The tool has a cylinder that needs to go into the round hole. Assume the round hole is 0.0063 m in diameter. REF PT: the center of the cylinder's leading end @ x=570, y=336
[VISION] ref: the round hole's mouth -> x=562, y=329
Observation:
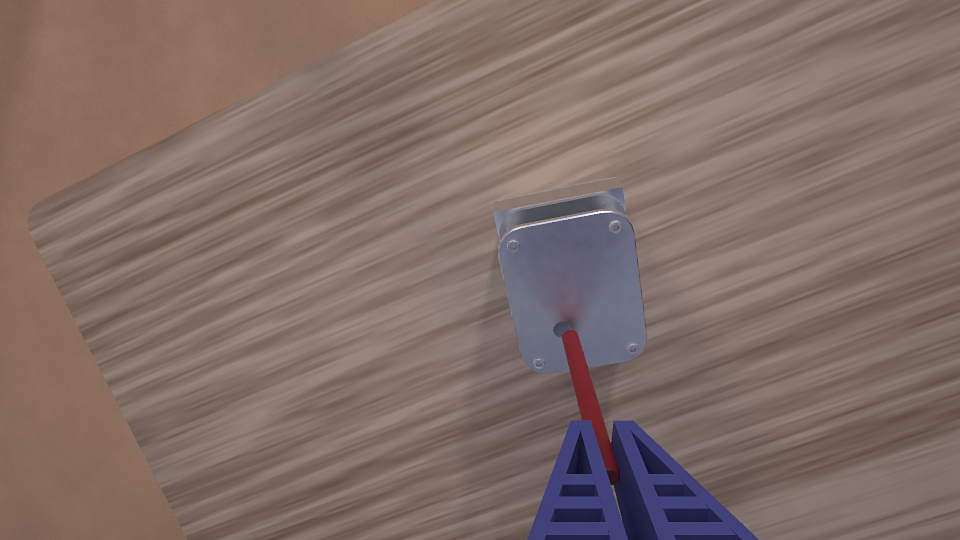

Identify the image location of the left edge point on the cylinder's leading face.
x=563, y=337
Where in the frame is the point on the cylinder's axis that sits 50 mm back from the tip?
x=597, y=436
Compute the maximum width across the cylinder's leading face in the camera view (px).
14 px
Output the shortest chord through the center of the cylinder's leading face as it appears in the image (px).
12 px
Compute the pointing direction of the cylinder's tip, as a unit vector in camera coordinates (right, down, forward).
[0.00, -0.41, 0.91]
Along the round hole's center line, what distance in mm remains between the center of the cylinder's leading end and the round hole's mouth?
3.1 mm
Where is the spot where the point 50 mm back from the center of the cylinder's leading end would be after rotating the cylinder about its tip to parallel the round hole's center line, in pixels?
x=585, y=439
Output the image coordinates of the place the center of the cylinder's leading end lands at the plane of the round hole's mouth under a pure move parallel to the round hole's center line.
x=569, y=331
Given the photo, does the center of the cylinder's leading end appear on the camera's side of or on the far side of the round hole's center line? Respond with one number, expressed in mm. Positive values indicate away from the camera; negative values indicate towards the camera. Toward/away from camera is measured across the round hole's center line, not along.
1.0
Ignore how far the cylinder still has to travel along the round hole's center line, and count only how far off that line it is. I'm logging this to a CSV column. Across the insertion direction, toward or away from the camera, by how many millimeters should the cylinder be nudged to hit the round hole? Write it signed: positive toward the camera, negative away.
1.0
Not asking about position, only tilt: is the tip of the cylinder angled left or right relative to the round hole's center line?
left
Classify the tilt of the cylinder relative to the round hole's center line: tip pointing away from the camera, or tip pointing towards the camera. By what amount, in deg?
away, 0.8°
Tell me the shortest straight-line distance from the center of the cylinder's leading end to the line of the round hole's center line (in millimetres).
2.3 mm
